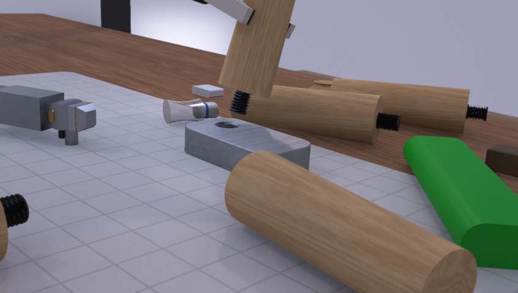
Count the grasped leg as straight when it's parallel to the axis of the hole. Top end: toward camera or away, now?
away

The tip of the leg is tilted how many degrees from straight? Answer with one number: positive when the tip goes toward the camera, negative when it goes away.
+7°

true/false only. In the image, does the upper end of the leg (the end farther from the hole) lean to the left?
false

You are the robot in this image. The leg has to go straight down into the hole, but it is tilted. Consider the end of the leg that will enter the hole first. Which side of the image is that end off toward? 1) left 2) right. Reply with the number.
1

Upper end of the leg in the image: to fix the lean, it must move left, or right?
left

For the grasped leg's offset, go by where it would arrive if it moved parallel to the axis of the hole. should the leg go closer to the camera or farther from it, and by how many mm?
closer to the camera, 6 mm

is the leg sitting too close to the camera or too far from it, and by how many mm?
too far from the camera, 6 mm

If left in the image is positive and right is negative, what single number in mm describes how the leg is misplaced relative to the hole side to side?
-5 mm

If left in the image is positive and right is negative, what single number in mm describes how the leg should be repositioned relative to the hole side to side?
+5 mm

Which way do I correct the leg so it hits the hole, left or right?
left
